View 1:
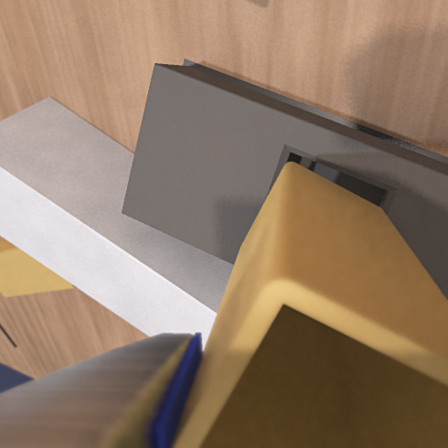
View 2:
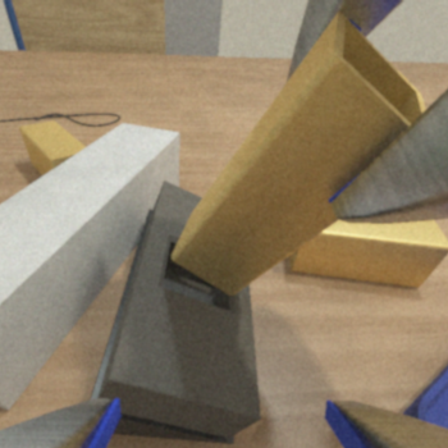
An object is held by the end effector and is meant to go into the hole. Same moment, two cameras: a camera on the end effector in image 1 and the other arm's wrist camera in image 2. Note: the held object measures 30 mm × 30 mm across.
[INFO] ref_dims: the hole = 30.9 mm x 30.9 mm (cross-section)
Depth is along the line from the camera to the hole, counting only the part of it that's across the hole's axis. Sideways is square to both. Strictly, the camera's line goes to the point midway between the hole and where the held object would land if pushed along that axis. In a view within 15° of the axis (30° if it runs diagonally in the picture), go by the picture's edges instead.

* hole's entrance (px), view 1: (319, 219)
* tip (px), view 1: (310, 232)
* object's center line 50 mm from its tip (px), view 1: (320, 330)
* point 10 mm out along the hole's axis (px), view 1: (312, 229)
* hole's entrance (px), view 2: (200, 271)
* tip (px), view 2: (212, 252)
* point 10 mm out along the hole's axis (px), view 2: (210, 255)
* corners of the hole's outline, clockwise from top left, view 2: (172, 238), (230, 261), (231, 308), (163, 284)
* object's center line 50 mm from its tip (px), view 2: (303, 159)
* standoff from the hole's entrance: 12.1 mm
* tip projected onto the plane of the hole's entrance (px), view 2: (200, 271)
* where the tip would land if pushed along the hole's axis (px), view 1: (319, 219)
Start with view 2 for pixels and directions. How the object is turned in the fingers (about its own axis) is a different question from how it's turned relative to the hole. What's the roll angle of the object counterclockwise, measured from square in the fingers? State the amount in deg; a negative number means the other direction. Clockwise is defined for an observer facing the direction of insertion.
-29
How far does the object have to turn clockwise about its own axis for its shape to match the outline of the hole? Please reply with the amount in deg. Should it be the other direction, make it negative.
-8
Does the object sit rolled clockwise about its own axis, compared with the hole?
yes
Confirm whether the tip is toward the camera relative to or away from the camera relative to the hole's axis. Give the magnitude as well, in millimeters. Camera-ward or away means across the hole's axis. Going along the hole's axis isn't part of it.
toward, 0.1 mm
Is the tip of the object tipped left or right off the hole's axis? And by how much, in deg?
left, 9°
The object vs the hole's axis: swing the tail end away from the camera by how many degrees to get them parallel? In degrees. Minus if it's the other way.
11
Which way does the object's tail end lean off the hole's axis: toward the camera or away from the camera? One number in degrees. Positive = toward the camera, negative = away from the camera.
11
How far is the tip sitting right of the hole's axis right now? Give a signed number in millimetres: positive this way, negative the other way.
0.0
